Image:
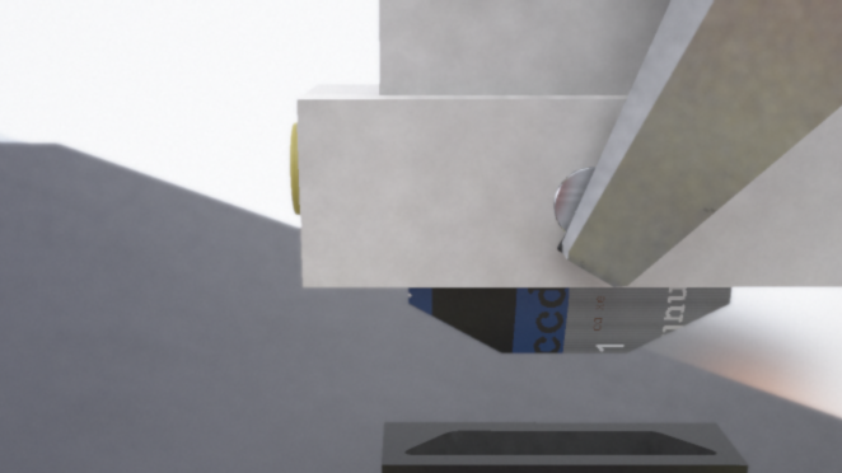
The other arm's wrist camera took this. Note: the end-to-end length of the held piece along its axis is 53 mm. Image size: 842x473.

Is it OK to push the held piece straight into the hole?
Yes. It's lined up and straight, so guide it straight in.
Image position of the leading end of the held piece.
(562, 349)
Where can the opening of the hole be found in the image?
(557, 442)
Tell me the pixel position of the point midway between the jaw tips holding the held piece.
(565, 238)
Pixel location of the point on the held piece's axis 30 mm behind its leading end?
(576, 86)
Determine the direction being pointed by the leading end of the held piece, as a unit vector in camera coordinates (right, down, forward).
[0.00, 0.95, 0.33]
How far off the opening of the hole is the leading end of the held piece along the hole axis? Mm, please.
12 mm
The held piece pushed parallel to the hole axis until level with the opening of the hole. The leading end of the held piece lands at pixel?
(557, 442)
